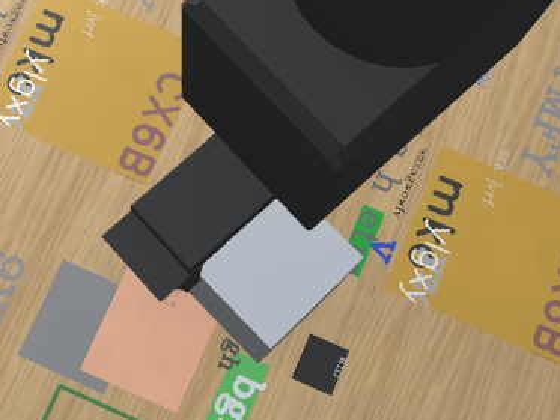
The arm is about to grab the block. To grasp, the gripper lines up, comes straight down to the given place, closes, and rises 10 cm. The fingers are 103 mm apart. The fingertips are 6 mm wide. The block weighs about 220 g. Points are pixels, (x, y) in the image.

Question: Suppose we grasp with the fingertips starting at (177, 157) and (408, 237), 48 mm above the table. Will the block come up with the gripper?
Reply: No
